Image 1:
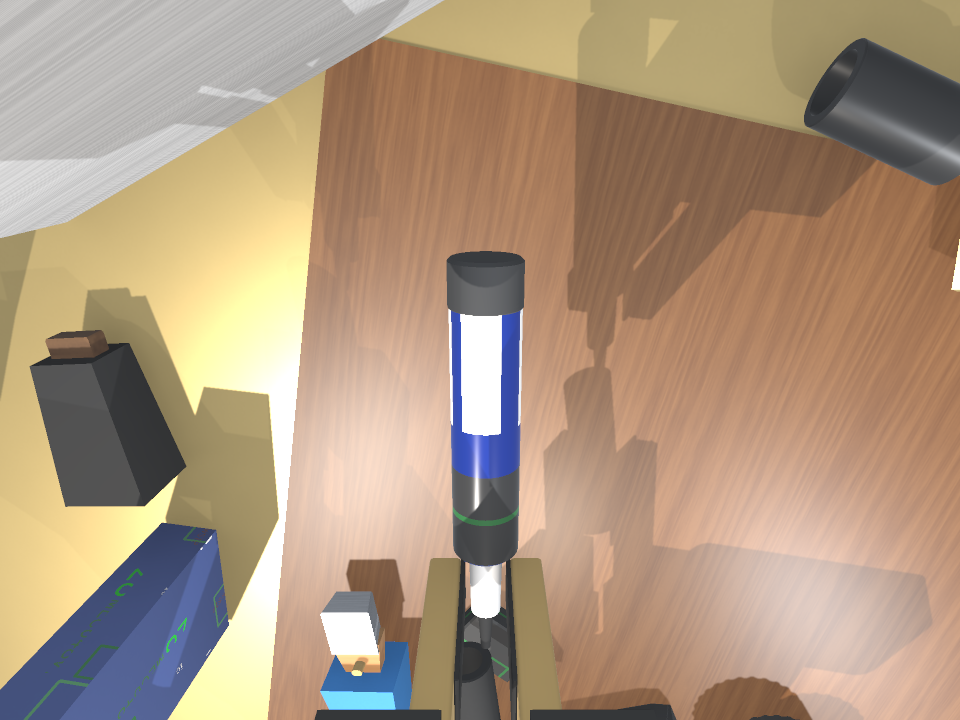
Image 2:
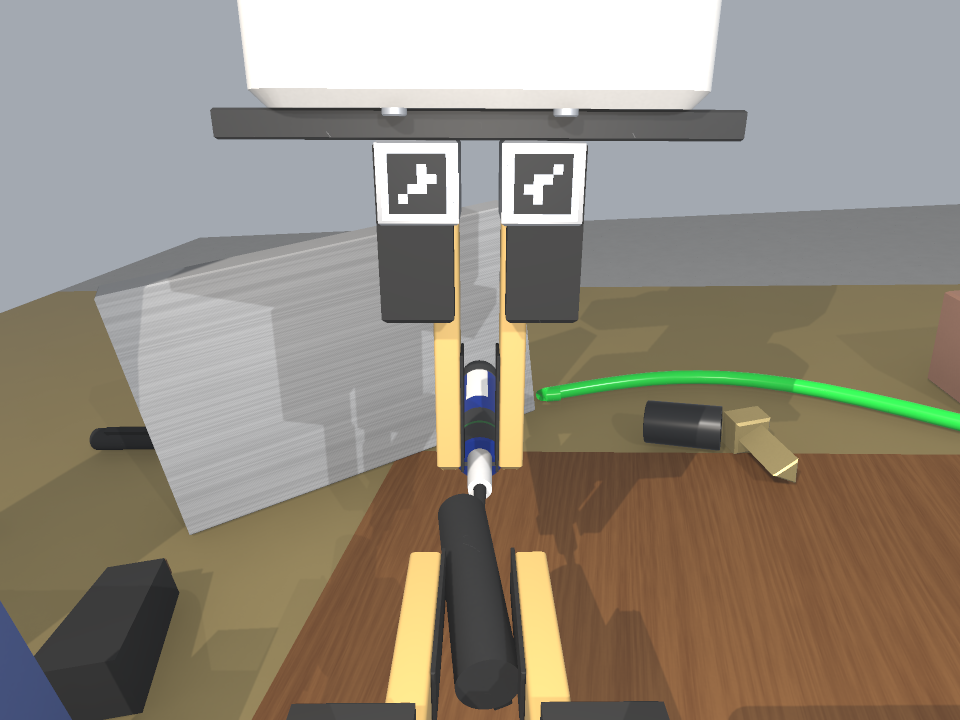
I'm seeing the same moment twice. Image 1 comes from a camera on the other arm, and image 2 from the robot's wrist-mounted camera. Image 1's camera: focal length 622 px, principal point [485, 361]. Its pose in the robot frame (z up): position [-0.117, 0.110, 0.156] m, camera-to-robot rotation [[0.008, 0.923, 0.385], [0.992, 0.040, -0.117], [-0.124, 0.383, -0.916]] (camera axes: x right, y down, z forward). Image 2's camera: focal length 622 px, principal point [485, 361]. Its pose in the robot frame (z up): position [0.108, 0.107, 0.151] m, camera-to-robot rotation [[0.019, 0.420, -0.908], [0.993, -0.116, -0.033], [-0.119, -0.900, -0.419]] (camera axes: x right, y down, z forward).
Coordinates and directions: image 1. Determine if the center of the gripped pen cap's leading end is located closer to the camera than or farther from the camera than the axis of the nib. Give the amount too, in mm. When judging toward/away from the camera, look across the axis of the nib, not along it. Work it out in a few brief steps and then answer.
Image 1: leading end at [465, 660], nib at [485, 645]
Image 2: leading end at [461, 513], nib at [480, 512]
Let g be the gap along the axis, d the offset away from image 1's camera, and s the offset to the right in image 1
s ≈ -4.3 mm
In image 1 it looks 2.9 mm out along the axis: 0.73 g - 0.69 d - 0.01 s = 2.9
In image 2 it looks 0.1 mm out along the axis: 0.57 g + 0.82 d + 0.02 s = 0.1
Solving: g = 2.5 mm, d = -1.5 mm
So: closer, 1.5 mm

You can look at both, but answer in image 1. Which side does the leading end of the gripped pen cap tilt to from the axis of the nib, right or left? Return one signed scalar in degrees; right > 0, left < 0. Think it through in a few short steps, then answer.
Leading end at [465, 660]
10 mm back along its center line: [471, 695]
If it were straight, that would be at [466, 696]
The difference has a component of 5.5 px right
At about 4.6 px/mm, that's 5.5 / 4.6 = 1.2 mm
Its tail end leans asin(1.2 / 10) = 7° that way, so its leading end points left
So: -7
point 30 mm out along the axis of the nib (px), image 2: [480, 605]
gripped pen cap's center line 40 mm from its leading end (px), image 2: [483, 653]
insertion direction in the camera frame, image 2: [-0.01, -0.36, 0.93]
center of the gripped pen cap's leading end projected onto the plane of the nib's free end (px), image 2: [461, 506]
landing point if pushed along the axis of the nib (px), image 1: [465, 651]

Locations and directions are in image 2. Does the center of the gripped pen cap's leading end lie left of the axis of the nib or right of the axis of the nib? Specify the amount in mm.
left, 4.3 mm
